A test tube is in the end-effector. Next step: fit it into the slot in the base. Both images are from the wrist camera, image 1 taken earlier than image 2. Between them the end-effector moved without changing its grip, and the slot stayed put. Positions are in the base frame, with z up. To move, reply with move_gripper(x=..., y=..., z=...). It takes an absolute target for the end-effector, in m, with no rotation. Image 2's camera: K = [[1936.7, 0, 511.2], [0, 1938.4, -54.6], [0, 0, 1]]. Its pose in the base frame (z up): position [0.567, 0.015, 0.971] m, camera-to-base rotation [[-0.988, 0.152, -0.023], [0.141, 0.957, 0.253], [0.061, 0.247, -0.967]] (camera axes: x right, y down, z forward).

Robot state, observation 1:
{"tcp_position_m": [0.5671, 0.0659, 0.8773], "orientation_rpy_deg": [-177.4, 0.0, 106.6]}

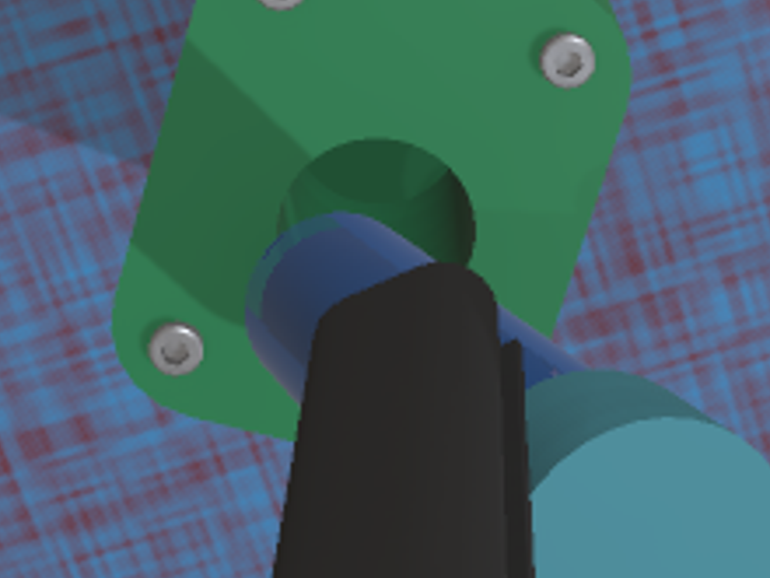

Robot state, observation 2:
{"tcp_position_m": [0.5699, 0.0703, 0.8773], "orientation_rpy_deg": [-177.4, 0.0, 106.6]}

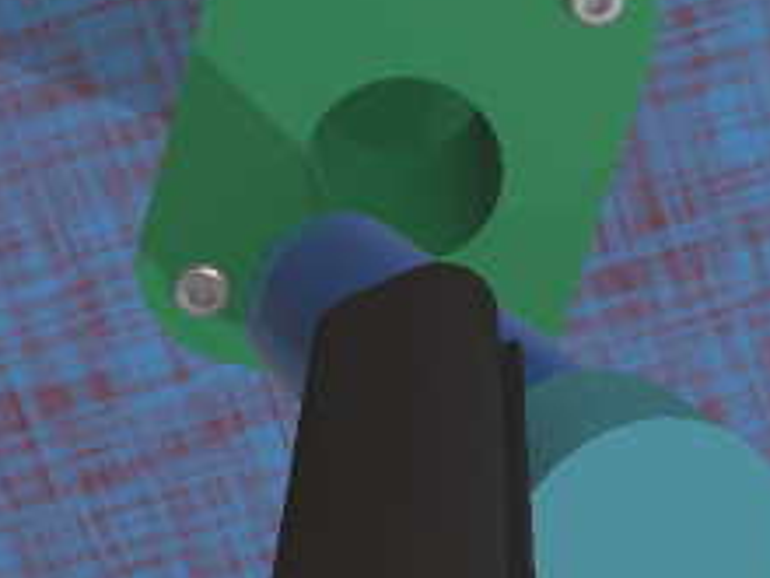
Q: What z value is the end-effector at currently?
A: 0.8773 m

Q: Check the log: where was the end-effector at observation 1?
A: [0.5671, 0.0659, 0.8773]
